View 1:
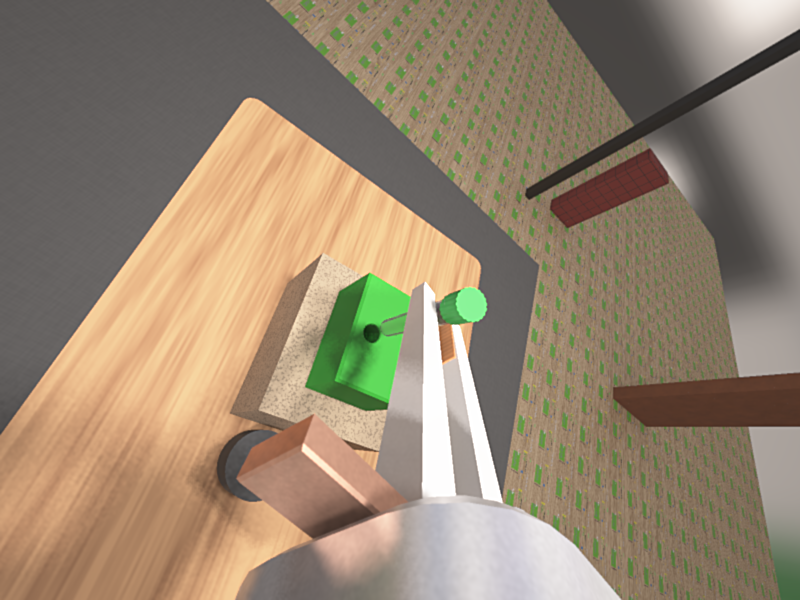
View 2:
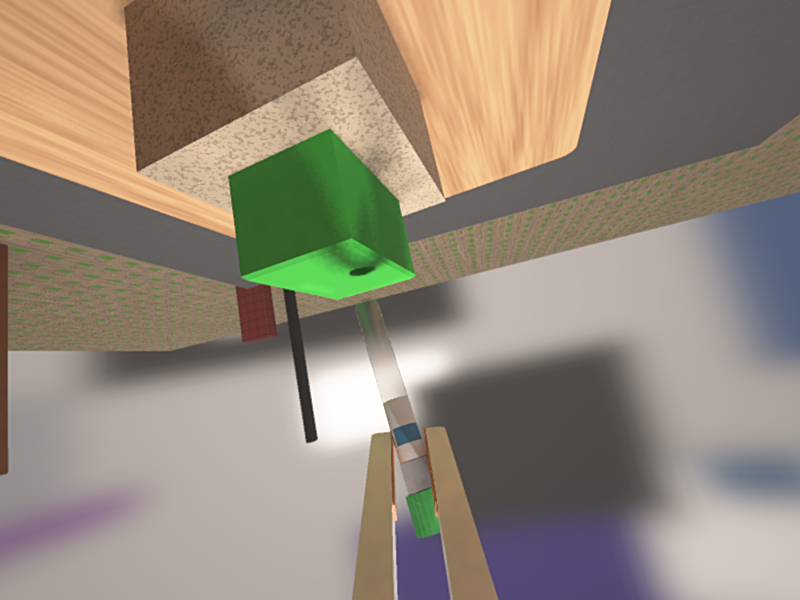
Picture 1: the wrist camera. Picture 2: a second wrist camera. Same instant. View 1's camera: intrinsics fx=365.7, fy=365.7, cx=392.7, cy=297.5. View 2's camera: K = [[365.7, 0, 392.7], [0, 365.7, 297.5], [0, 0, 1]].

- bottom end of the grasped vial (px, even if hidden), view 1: x=387, y=328
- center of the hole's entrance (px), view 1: x=372, y=333
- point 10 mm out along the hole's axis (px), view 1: x=381, y=329
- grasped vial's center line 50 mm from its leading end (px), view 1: x=427, y=316
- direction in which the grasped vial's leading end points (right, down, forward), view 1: [-0.36, 0.17, 0.92]
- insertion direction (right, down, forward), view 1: [-0.58, 0.27, 0.77]
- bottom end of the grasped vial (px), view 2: x=365, y=303
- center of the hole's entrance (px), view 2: x=362, y=271
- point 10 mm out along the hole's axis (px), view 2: x=366, y=294
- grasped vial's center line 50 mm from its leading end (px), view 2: x=402, y=422
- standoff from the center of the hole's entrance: 13 mm
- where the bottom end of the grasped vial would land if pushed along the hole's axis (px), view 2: x=359, y=273
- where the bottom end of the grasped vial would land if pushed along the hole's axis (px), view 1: x=374, y=332
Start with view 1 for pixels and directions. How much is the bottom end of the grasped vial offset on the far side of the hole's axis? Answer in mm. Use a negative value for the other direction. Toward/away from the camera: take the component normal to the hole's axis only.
2
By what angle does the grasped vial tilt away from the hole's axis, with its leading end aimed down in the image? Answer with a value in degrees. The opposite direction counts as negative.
-2
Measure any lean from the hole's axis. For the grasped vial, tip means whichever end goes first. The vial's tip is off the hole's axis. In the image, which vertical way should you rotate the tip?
Down
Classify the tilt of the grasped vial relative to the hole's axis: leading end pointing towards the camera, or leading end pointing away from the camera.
away
